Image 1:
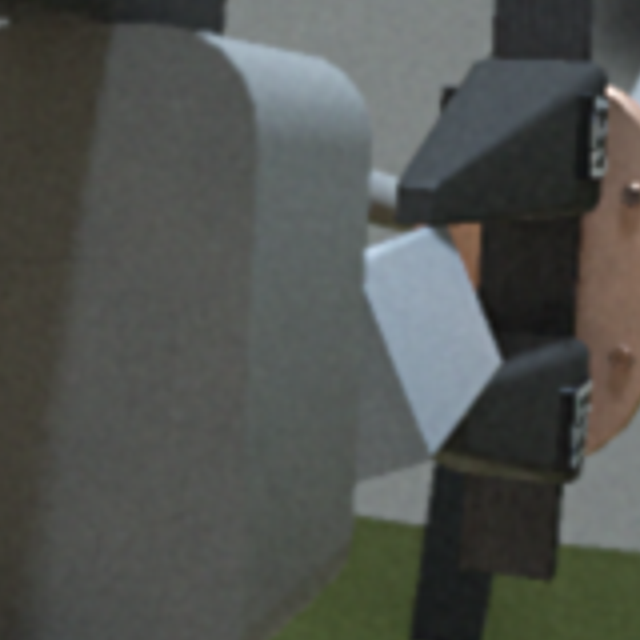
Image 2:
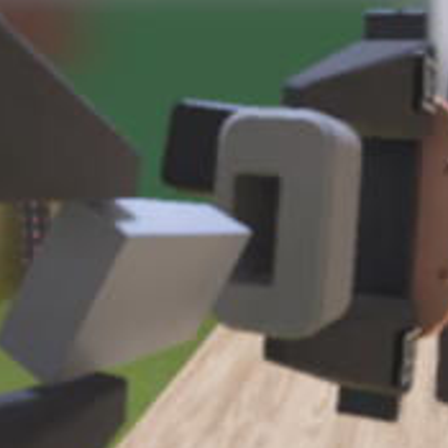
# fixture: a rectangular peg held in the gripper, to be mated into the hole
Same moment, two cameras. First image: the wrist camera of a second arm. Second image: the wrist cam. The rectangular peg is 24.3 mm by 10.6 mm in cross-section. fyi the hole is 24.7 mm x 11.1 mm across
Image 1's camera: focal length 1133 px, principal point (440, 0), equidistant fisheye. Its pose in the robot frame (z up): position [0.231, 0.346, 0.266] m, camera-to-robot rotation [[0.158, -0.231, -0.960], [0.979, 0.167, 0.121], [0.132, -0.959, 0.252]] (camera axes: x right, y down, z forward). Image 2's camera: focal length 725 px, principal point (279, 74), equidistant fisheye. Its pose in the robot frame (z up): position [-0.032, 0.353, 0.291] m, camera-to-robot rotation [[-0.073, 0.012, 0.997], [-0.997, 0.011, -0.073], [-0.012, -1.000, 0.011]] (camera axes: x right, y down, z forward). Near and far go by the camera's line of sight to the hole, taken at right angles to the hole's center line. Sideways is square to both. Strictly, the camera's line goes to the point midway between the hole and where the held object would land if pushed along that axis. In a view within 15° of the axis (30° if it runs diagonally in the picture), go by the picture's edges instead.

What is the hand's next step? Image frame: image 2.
Swing the rectangular peg's back end 4° farther from the camera, pivoting on its leading end. Roll it 24° counterclockwise, as seen from its back end. Shift the rectangular peg 7.2 mm up in the image and 2.0 mm closer to the camera. Then guide it straight in.
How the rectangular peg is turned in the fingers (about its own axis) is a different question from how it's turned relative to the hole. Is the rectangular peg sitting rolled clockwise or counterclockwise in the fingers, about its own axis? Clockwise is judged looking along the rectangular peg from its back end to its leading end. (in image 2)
Clockwise
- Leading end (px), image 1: (351, 376)
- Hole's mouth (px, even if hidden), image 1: (261, 348)
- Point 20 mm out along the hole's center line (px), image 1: (338, 318)
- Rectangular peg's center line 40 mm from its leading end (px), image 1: (430, 313)
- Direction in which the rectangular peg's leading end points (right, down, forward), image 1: [-0.21, -0.09, -0.97]
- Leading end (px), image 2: (198, 273)
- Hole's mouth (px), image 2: (251, 229)
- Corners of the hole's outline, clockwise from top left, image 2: (232, 171), (279, 175), (270, 287), (224, 281)
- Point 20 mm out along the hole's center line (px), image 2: (213, 233)
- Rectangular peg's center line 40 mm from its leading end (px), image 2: (89, 288)
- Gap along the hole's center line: 25.1 mm
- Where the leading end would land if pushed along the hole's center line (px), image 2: (248, 262)
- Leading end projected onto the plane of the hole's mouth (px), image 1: (259, 425)
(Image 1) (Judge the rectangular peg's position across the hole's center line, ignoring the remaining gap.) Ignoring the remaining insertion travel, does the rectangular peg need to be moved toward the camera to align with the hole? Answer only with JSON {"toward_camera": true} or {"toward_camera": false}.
{"toward_camera": true}
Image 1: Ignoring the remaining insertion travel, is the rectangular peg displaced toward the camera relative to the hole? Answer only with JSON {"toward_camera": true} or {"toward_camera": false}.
{"toward_camera": false}
